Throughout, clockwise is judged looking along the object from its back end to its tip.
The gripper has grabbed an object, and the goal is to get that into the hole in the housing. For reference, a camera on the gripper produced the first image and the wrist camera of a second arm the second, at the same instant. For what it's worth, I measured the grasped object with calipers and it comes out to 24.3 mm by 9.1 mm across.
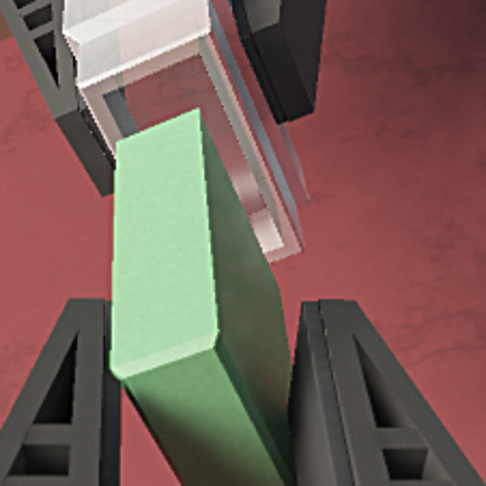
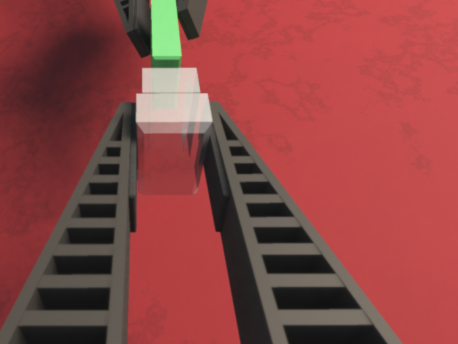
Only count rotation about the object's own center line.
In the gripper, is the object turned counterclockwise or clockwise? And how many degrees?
counterclockwise, 25 degrees

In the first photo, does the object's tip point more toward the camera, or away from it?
away
